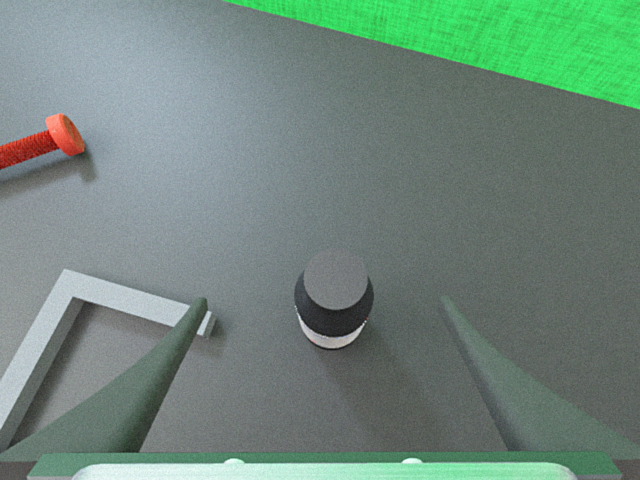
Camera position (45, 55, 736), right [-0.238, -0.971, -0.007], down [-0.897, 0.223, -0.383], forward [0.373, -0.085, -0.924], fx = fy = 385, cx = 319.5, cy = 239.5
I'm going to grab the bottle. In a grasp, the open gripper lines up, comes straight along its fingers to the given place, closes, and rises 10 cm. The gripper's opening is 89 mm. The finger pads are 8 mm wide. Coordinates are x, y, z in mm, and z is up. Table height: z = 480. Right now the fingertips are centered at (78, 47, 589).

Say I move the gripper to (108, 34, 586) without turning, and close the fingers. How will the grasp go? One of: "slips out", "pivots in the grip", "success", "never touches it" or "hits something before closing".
never touches it

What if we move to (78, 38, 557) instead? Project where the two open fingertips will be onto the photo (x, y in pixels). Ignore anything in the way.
(244, 315) and (434, 314)

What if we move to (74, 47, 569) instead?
(221, 324) and (428, 323)
